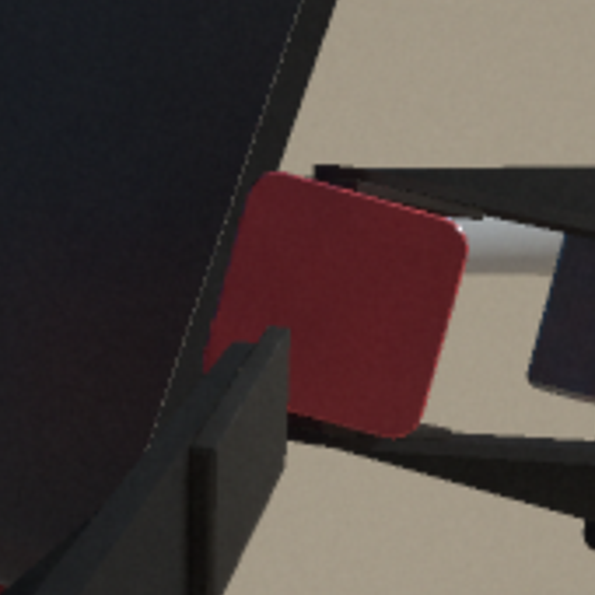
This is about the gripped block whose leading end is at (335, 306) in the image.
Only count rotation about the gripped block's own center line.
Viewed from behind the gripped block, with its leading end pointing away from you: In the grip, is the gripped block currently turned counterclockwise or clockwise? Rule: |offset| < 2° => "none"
counterclockwise
